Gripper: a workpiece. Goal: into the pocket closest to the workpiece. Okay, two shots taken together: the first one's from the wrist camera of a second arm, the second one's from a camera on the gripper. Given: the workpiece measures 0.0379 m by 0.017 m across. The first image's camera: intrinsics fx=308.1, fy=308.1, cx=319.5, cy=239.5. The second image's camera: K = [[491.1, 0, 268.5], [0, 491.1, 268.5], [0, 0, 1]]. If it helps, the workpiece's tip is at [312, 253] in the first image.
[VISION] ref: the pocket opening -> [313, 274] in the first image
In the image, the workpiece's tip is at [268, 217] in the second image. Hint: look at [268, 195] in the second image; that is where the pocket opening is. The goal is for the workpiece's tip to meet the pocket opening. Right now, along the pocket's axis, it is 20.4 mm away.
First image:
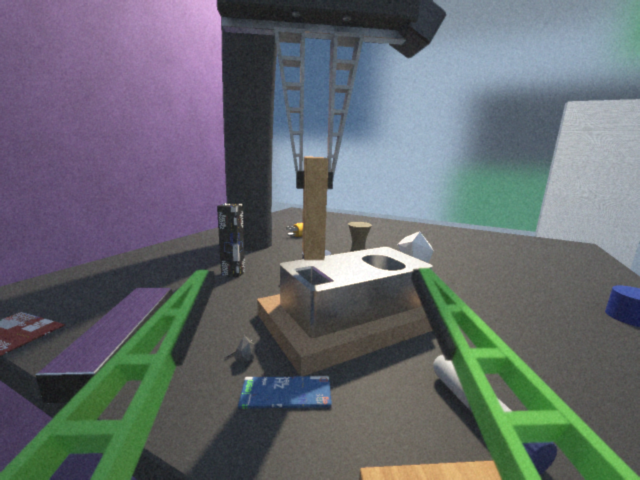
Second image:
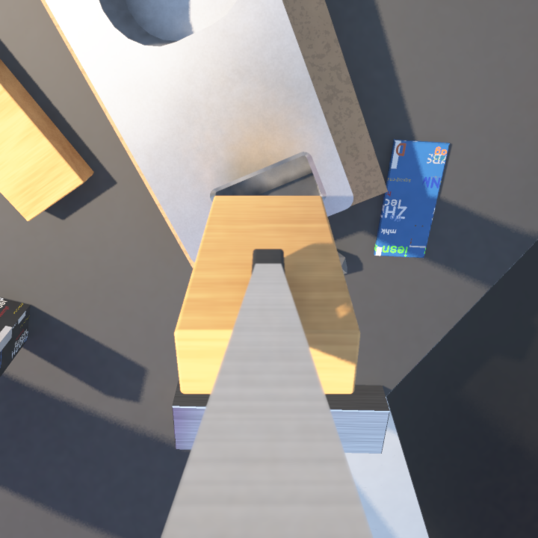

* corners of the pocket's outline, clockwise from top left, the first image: [295, 269], [312, 266], [333, 281], [314, 284]
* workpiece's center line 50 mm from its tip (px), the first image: [314, 196]
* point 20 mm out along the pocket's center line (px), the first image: [313, 253]
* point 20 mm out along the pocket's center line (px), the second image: [267, 214]
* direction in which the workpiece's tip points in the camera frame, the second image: [0.00, -0.47, 0.88]
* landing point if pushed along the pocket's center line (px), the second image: [268, 198]
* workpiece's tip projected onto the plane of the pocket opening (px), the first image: [312, 274]
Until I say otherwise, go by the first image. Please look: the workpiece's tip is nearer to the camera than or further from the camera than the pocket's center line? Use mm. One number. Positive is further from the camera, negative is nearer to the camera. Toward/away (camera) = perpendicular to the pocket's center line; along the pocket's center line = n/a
-0.2
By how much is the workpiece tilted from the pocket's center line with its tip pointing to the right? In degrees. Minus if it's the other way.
0
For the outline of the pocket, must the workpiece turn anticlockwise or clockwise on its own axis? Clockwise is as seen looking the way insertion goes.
anticlockwise
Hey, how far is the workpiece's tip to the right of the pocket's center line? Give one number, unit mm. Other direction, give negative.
-1.1
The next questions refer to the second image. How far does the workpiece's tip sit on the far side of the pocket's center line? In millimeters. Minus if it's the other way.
1.1
